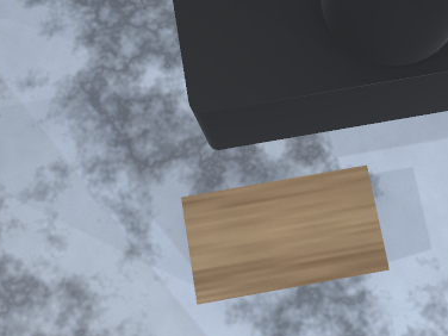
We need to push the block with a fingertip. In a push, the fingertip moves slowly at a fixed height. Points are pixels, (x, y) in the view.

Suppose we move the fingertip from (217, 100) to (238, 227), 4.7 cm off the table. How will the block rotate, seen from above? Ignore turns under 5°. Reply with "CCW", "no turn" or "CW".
CCW

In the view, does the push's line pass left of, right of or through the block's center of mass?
Left of it

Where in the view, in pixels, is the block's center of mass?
(282, 239)

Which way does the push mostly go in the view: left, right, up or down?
down
